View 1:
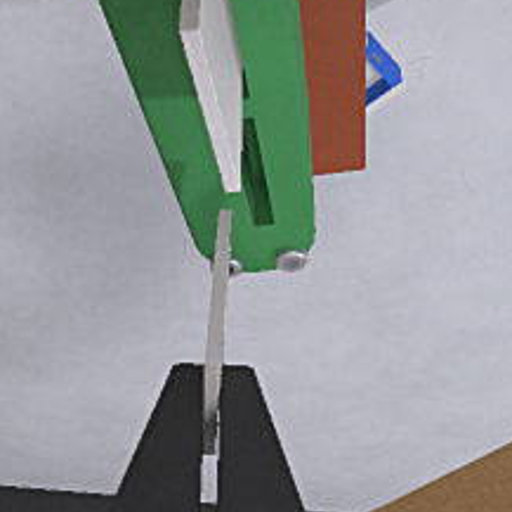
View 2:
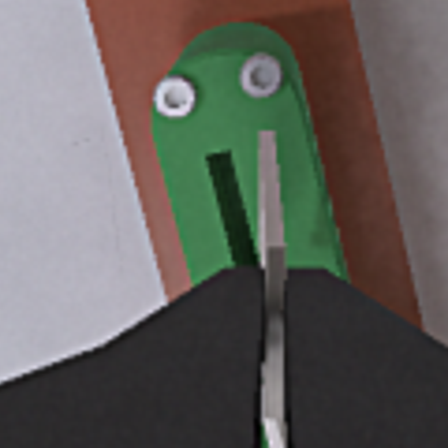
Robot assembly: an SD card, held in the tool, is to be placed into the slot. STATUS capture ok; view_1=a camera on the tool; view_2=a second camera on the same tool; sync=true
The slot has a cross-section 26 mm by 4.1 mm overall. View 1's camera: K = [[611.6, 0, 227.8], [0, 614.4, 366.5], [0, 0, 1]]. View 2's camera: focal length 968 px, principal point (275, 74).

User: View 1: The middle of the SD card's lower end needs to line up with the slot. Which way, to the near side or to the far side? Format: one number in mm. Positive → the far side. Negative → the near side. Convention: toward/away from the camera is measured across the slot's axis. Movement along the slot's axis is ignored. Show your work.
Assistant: View 1: leading end at (223, 264), slot at (253, 177)
View 2: leading end at (266, 204), slot at (237, 228)
Let g be the gap along the axis, d the offset away from view 1's camera, and s the offset to the right in view 1
s ≈ -5.2 mm
In view 1 it looks 14.6 mm out along the axis: 0.72 g + 0.69 d + 0.02 s = 14.6
In view 2 it looks -3.9 mm out along the axis: 0.32 g - 0.94 d + 0.16 s = -3.9
Solving: g = 13.0 mm, d = 7.7 mm
=> -7.7

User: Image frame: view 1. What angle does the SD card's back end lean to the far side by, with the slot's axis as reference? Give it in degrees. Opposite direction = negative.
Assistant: -11

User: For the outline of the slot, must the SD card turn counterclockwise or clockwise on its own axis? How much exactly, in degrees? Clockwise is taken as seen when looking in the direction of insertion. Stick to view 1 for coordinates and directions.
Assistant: Counterclockwise, 14°
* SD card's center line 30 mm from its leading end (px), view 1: (211, 403)
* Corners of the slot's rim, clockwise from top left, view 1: (227, 120), (253, 116), (275, 224), (254, 226)
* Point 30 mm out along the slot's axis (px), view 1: (253, 325)
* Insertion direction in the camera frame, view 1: [0.02, -0.89, 0.45]
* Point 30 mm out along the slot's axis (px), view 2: (228, 302)
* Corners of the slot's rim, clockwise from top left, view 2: (205, 155), (230, 149), (268, 300), (243, 305)
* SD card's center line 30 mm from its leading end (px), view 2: (274, 326)
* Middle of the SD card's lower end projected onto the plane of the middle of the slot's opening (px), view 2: (267, 181)
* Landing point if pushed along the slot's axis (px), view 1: (224, 207)

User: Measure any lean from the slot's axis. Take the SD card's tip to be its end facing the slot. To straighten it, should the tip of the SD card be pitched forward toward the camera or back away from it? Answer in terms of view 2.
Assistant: The tip should be pitched back away from the camera.

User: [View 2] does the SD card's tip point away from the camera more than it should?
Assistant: no
